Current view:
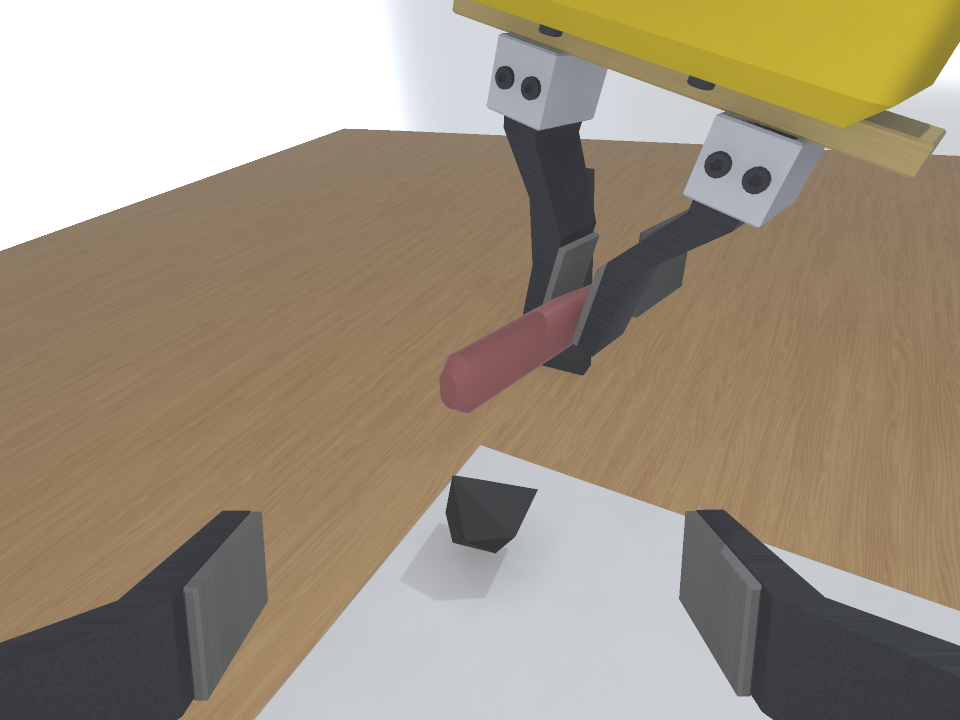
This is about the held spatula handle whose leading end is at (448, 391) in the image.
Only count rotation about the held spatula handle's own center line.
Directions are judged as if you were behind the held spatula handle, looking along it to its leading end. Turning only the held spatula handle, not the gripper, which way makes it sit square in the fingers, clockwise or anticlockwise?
Anticlockwise
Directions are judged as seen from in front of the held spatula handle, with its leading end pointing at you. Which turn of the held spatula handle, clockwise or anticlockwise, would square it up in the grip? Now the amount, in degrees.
15 deg clockwise
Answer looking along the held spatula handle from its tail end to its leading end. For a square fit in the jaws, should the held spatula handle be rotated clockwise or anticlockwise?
Anticlockwise
